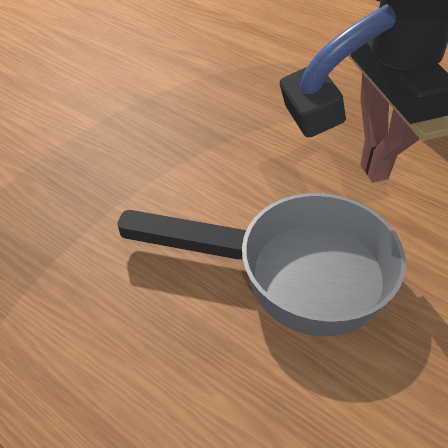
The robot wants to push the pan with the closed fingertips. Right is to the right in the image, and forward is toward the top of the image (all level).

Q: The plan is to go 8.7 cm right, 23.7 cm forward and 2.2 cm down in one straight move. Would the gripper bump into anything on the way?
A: No.
